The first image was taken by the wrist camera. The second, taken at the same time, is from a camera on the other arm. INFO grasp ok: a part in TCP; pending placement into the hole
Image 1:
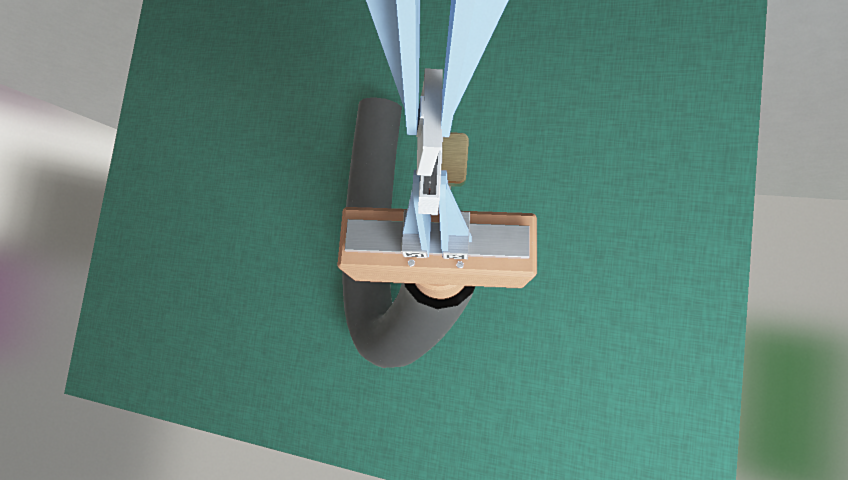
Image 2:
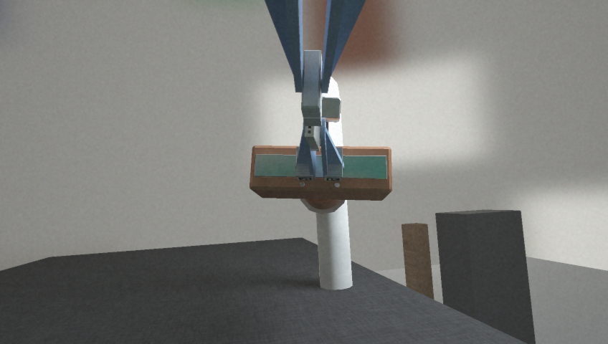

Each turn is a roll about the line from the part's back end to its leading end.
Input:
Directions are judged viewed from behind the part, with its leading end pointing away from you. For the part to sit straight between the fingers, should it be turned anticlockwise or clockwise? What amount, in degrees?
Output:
1.9° clockwise

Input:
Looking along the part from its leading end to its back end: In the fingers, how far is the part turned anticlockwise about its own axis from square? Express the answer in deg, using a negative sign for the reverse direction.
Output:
-1.9

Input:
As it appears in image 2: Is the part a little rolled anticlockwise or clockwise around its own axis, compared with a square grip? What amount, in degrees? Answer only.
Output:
1.9° clockwise
